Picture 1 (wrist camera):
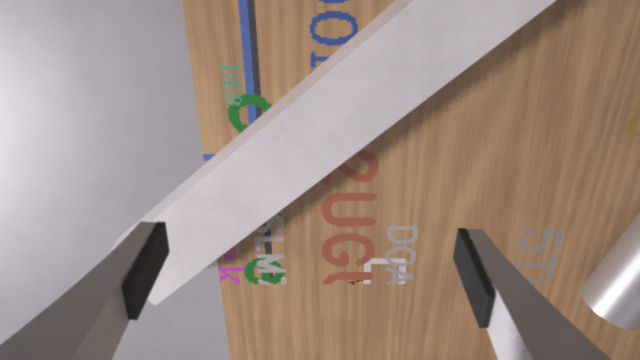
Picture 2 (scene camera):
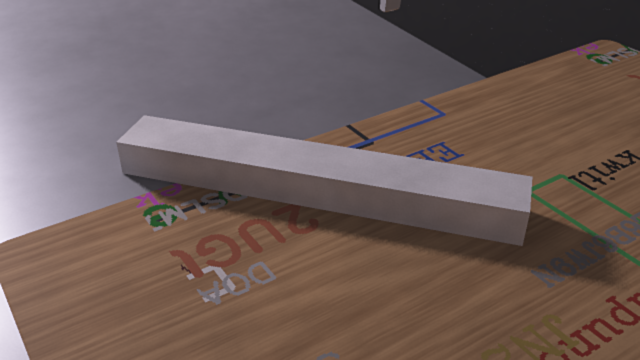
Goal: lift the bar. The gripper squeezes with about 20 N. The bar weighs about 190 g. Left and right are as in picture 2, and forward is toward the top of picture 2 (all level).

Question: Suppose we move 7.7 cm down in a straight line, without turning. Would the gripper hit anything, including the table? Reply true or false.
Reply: false
